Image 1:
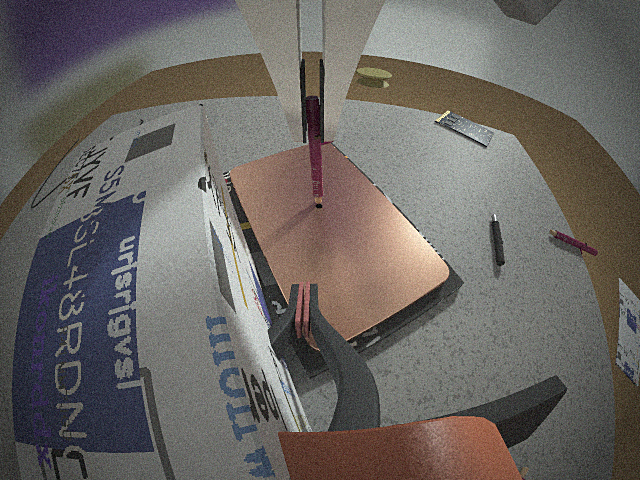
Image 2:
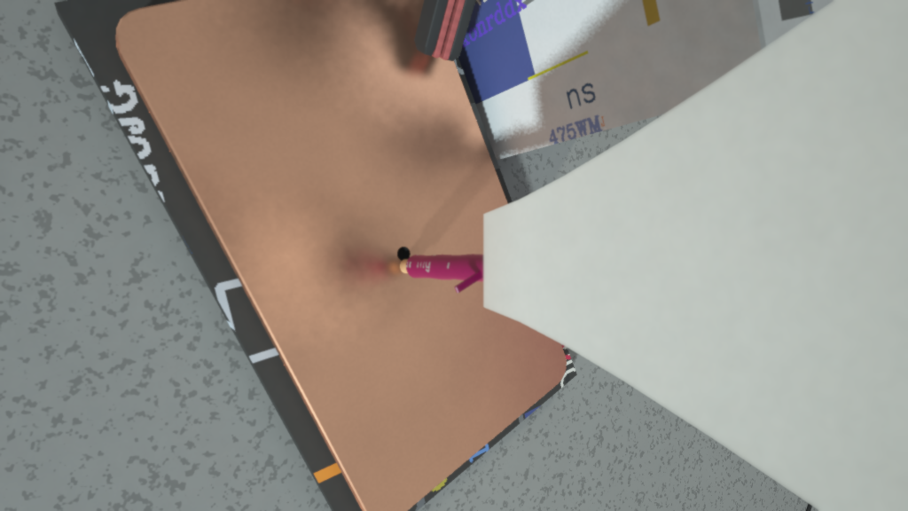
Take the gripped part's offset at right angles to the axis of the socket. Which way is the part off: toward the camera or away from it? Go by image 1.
Away from the camera, 3.3 mm.

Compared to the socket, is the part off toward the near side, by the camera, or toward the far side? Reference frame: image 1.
Toward the far side, 3.3 mm.

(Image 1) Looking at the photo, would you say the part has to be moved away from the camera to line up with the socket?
No

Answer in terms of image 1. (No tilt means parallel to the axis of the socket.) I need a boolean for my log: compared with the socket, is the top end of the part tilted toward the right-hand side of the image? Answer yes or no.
no

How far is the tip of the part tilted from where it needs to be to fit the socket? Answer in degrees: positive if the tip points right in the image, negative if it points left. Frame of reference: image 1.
+2°
